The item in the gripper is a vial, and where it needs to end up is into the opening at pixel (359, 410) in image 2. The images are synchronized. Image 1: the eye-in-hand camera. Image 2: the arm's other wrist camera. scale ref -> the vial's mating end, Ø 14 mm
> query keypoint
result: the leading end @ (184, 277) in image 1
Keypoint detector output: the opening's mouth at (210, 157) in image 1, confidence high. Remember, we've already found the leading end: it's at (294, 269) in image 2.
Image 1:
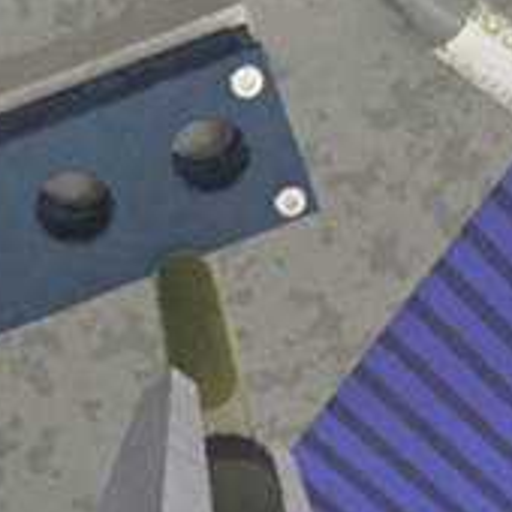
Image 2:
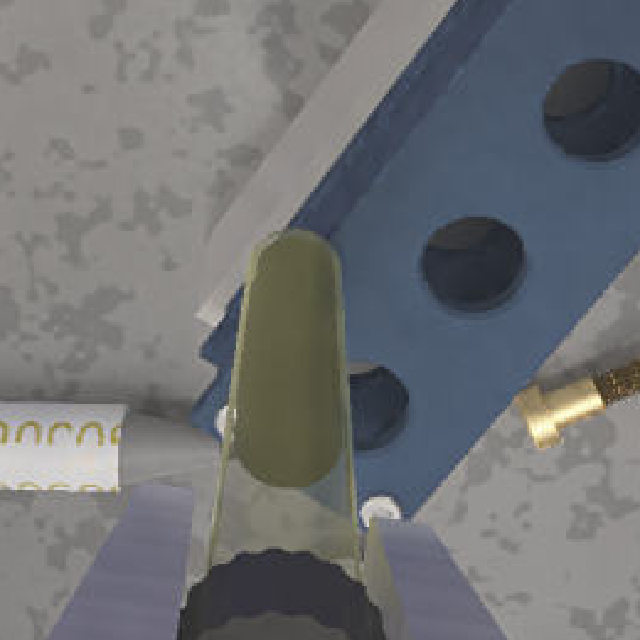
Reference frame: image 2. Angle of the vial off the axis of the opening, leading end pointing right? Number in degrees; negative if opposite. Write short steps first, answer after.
Leading end at (294, 269)
50 mm back along its center line: (285, 510)
If it were straight, that would be at (293, 526)
The difference has a component of 6.7 px left
At about 10.24 px/mm, that's 6.7 / 10.24 = 0.7 mm
Its tail end leans asin(0.7 / 50) = 1° that way, so its leading end points right
Final answer: 1

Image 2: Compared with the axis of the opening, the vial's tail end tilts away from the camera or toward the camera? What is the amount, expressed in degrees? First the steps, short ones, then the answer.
Leading end at (294, 269)
50 mm back along its center line: (285, 510)
If it were straight, that would be at (293, 526)
The difference has a component of 15.8 px toward the camera
At about 8.88 px/mm, that's 15.8 / 8.88 = 1.8 mm
Its tail end leans asin(1.8 / 50) = 2° that way, so its leading end points away from the camera
Final answer: Toward, 2 degrees

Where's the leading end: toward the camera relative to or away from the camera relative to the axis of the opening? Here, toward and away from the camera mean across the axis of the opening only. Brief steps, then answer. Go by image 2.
Image 2: leading end at (294, 269), opening at (359, 410)
Image 1: leading end at (184, 277), opening at (210, 157)
Let g be the gap along the axis, d the offset away from image 2's camera, and s the offset to the right in image 2
s ≈ -8.8 mm
In image 2 it looks -19.7 mm out along the axis: 0.59 g + 0.81 d + 0.04 s = -19.7
In image 1 it looks 21.9 mm out along the axis: 0.36 g - 0.6 d - 0.71 s = 21.9
Solving: g = 1.7 mm, d = -25.1 mm
Final answer: Toward

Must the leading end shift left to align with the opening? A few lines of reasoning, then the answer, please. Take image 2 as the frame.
Leading end at (294, 269), opening at (359, 410)
Gap along the axis ≈ 1.5 mm
Pushed straight in, it lands at (294, 264)
Its miss has a component of 57.2 px left
Scale that way ≈ 6.53 px/mm
Offset = 57.2 / 6.53 = 8.8 mm
Final answer: No
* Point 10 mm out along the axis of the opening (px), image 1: (216, 175)
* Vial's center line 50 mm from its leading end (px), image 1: (210, 420)
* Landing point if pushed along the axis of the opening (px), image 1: (183, 273)

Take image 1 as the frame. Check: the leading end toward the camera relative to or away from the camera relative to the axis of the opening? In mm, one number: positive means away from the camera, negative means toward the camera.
23.9

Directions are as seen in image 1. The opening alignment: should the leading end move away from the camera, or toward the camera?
Toward
